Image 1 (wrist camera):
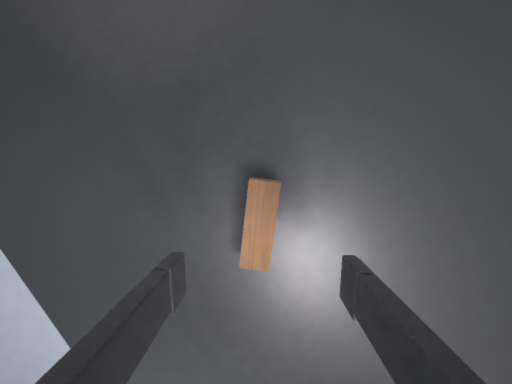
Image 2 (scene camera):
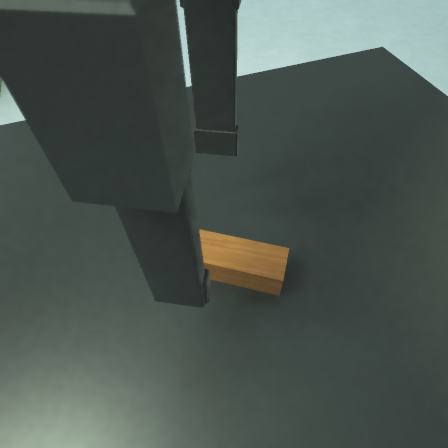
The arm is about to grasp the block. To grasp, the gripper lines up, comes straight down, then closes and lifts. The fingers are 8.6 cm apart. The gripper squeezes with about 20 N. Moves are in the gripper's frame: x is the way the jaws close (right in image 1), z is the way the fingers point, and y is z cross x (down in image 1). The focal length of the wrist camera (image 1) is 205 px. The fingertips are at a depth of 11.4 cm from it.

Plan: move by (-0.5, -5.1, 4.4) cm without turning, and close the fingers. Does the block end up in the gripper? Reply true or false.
true
